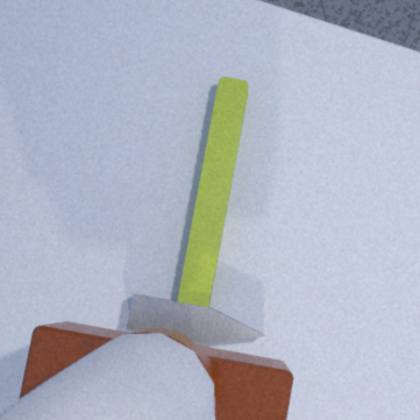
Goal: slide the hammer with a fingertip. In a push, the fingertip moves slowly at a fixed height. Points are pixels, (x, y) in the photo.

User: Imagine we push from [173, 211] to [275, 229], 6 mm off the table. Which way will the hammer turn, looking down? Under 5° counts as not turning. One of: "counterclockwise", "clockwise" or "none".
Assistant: clockwise
